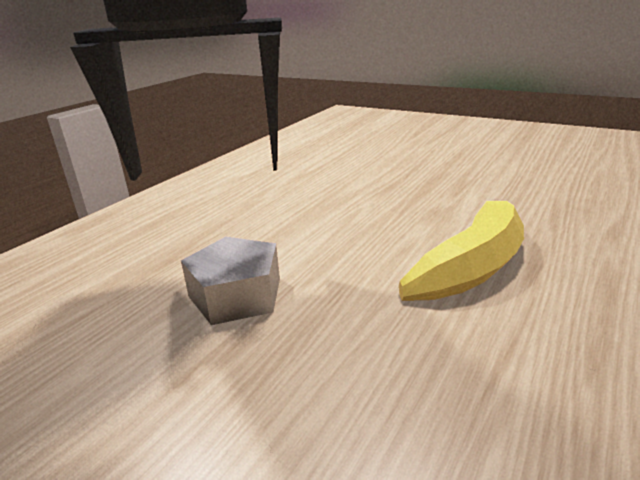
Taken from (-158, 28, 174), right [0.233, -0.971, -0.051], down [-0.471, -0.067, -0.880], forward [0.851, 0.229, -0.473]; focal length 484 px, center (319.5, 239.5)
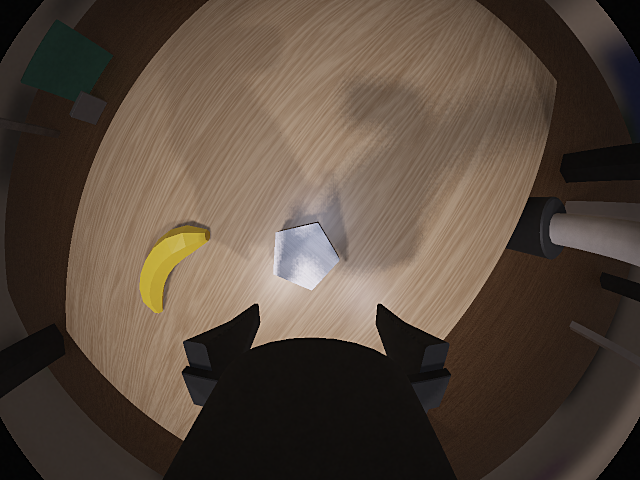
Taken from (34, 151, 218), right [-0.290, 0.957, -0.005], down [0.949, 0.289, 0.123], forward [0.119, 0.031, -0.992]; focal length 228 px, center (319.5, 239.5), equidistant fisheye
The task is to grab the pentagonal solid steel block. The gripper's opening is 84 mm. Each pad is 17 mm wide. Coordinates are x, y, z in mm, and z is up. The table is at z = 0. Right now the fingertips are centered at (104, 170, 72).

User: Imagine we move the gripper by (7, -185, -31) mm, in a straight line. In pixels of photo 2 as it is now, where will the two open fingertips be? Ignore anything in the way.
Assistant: (116, 242) and (169, 242)

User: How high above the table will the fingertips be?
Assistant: 41 mm

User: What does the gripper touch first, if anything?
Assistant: Nothing

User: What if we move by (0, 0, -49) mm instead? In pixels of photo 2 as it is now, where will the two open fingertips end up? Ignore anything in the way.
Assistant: (272, 291) and (364, 291)

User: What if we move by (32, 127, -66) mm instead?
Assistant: (382, 341) and (447, 333)

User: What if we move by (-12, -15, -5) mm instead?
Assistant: (245, 290) and (361, 291)

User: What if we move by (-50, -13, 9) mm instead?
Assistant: (254, 245) and (388, 245)
